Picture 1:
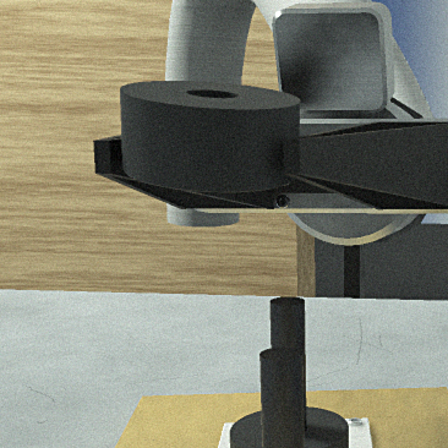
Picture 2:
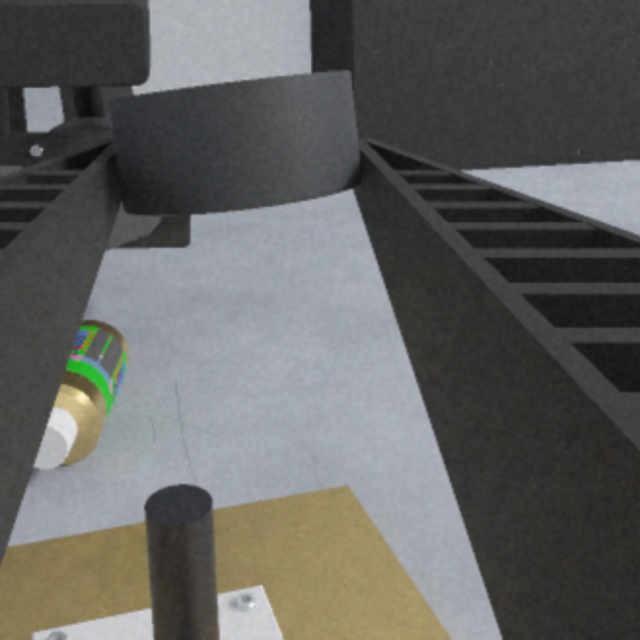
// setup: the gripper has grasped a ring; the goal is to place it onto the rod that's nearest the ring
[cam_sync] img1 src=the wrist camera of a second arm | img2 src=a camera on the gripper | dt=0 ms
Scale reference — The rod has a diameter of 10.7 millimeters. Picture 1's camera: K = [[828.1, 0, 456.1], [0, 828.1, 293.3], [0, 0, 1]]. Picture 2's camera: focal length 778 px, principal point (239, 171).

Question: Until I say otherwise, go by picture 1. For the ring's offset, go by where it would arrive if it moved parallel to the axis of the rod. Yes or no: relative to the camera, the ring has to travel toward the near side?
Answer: No

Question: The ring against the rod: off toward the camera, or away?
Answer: toward the camera

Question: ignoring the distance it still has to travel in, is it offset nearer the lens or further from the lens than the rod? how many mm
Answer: nearer the lens, 6.4 mm

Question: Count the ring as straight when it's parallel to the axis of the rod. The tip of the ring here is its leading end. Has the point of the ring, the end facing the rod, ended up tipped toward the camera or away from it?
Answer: Away from it

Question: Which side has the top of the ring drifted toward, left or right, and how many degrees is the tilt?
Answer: Right, 2.6°

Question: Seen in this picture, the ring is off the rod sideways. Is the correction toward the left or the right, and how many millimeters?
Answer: Toward the right, 14.6 mm
